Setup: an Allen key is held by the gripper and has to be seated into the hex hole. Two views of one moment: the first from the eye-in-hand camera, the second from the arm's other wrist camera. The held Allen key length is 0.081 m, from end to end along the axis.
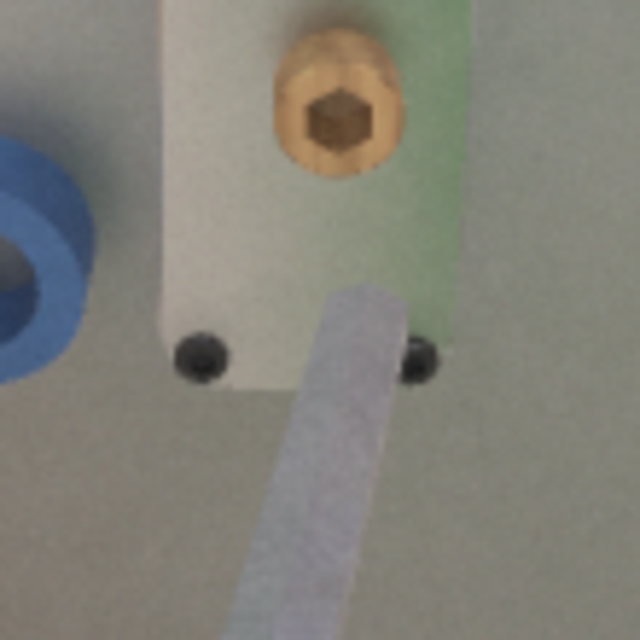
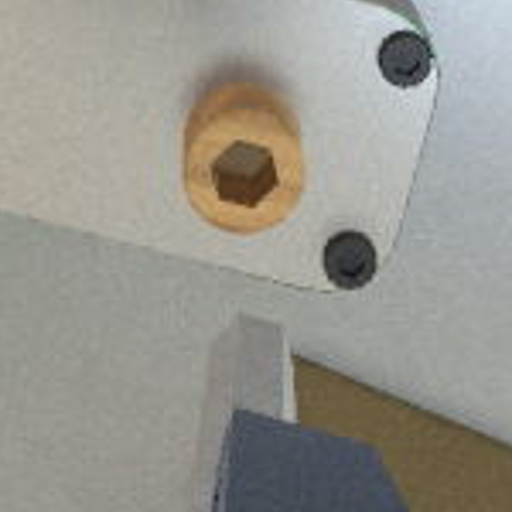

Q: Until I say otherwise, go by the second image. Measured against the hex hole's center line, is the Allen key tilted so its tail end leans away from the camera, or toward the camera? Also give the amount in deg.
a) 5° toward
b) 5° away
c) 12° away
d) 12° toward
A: d
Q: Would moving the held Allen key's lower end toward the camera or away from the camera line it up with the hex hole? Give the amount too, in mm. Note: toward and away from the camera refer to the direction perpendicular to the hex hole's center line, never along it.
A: 1 mm toward
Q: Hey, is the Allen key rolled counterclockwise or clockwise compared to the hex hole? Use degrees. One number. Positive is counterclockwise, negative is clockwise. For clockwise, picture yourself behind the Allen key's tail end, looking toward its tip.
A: 0
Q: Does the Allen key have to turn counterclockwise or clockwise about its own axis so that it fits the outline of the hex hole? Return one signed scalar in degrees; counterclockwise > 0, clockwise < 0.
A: 0
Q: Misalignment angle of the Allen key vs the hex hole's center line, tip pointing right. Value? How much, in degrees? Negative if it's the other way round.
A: 2
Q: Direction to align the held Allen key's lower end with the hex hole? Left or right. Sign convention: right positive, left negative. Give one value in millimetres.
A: 0
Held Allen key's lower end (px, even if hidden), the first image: [367, 314]
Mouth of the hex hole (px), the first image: [339, 121]
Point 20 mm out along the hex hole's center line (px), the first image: [345, 199]
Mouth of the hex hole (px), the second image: [244, 173]
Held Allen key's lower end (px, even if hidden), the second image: [251, 356]
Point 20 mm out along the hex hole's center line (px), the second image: [248, 243]
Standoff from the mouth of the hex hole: 44 mm
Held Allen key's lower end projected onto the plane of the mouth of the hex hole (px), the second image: [241, 183]
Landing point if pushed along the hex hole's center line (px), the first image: [349, 122]
